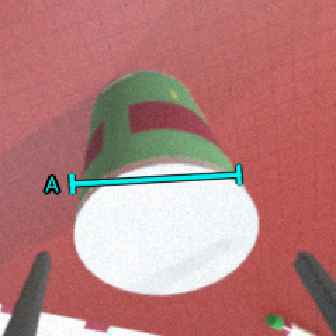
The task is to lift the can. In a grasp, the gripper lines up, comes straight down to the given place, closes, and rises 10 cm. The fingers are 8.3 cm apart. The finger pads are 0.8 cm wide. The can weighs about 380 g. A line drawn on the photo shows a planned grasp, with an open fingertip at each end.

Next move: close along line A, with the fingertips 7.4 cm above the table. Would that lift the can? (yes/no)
yes
